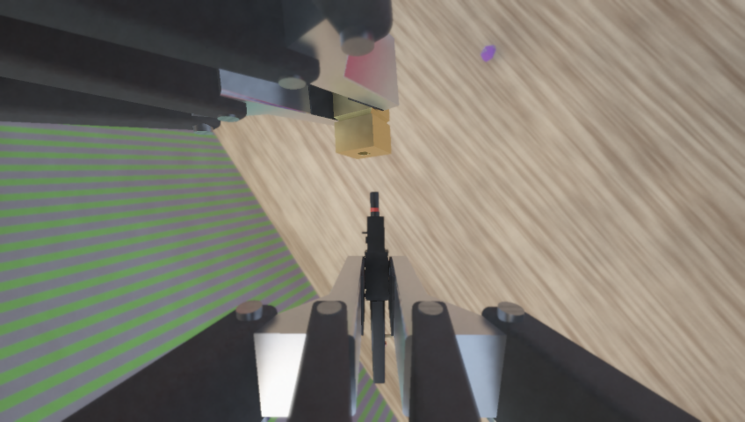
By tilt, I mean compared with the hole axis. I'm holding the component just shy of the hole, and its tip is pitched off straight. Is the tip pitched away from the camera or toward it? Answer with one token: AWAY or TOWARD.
AWAY

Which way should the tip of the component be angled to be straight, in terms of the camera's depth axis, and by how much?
Toward the camera, 2.3°

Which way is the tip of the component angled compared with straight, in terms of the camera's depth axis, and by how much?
Away from the camera, 2.3°

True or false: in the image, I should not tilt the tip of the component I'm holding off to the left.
False

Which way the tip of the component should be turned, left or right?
It should be turned to the left.

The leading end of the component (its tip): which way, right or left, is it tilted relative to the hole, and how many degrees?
Right, 1.8°

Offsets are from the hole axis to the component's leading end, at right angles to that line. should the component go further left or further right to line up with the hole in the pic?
further left

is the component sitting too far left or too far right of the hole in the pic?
too far right

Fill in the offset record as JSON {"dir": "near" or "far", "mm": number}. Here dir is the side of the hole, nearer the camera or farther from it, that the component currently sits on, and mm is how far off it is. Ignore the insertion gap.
{"dir": "far", "mm": 5.4}
